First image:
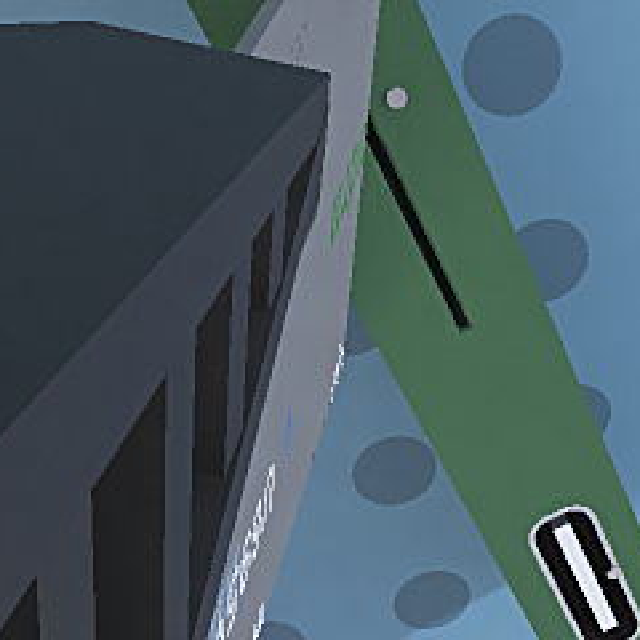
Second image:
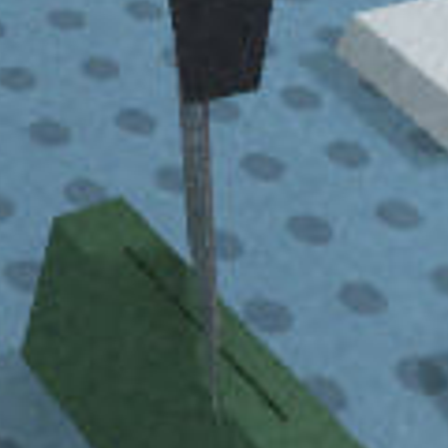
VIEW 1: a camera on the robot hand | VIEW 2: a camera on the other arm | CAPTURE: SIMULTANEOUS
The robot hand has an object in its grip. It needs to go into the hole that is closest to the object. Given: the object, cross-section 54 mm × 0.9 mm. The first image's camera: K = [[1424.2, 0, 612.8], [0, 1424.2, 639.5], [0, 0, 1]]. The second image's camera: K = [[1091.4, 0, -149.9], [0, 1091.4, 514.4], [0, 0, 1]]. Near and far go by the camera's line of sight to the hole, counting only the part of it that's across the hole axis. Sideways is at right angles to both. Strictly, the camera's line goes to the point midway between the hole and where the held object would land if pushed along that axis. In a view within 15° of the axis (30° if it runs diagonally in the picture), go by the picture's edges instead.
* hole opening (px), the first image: (360, 113)
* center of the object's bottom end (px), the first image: (362, 121)
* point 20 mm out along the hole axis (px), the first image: (404, 211)
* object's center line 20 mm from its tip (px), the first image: (328, 209)
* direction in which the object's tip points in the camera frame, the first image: [0.01, -0.65, 0.76]
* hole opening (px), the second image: (201, 328)
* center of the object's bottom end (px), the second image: (203, 323)
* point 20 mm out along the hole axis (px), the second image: (233, 254)
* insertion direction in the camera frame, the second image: [-0.04, 0.57, 0.82]
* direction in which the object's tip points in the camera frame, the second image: [0.29, 0.57, 0.77]
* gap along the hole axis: 1.5 mm
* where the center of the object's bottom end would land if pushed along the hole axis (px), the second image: (201, 328)
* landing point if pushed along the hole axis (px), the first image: (359, 115)
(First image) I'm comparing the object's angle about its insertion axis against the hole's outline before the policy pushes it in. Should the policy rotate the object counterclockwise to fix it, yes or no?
Yes.
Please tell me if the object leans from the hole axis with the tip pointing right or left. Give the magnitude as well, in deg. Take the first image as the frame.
17° right
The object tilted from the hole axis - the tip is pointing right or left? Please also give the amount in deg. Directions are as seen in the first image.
17° right
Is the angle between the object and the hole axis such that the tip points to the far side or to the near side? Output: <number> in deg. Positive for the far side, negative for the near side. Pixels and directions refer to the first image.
10
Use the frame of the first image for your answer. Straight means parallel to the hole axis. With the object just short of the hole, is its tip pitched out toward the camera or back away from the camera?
Back away from the camera
